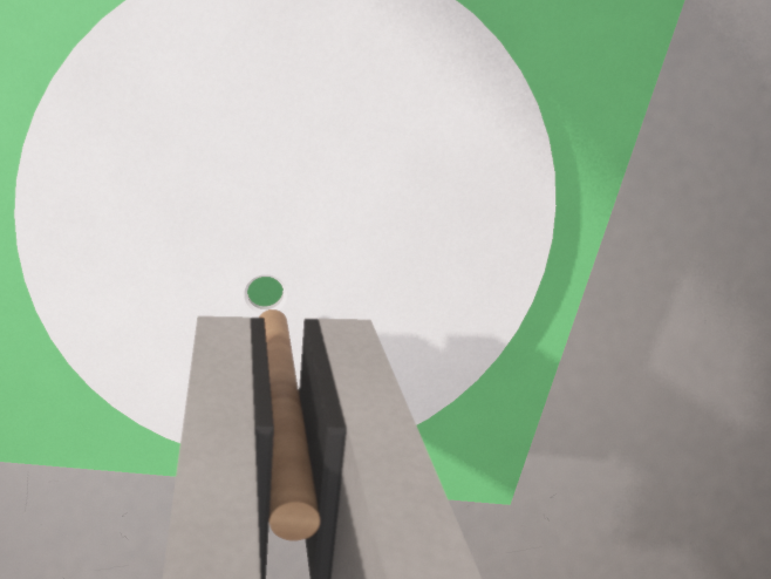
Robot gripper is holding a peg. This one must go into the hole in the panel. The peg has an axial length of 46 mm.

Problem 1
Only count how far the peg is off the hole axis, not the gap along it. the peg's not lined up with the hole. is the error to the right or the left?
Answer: to the right
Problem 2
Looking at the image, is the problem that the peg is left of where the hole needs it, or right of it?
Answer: It's right of it.
